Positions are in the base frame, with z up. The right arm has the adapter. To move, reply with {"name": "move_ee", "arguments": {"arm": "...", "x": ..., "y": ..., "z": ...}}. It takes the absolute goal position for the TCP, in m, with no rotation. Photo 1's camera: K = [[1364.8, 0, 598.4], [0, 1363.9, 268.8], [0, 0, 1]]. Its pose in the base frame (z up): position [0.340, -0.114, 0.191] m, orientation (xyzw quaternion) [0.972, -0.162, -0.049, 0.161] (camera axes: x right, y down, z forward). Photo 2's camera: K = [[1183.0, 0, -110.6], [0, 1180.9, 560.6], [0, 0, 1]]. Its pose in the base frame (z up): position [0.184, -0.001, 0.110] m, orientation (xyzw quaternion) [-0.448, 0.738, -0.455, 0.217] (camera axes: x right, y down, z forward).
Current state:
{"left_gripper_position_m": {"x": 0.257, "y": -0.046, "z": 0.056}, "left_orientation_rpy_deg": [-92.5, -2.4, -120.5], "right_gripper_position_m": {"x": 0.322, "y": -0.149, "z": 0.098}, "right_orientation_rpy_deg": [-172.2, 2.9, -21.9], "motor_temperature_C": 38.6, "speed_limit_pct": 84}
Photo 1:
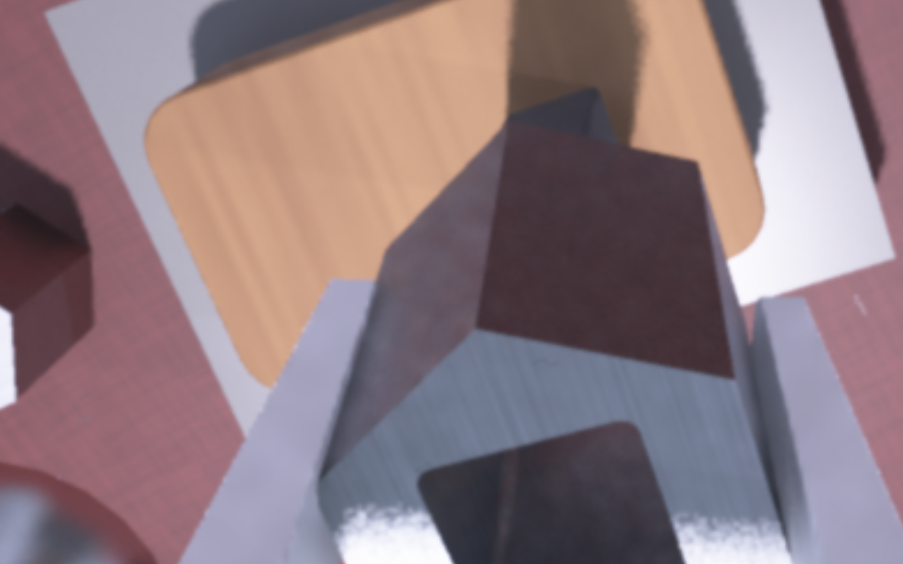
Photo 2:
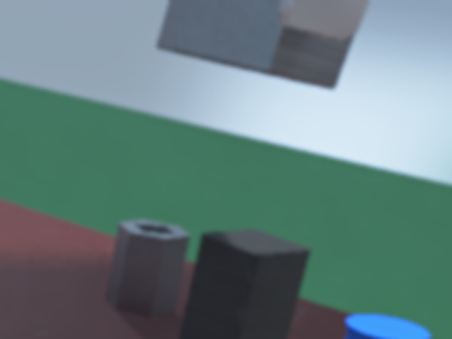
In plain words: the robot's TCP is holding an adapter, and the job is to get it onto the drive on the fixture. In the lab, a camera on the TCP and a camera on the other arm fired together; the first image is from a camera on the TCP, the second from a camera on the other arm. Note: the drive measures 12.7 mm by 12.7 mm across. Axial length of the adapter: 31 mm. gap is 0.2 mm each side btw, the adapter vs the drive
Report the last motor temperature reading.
38.6 C
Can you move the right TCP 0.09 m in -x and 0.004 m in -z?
{"name": "move_ee", "arguments": {"arm": "right", "x": 0.232, "y": -0.149, "z": 0.094}}
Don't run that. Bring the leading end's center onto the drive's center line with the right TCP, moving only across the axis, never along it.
{"name": "move_ee", "arguments": {"arm": "right", "x": 0.315, "y": -0.154, "z": 0.098}}
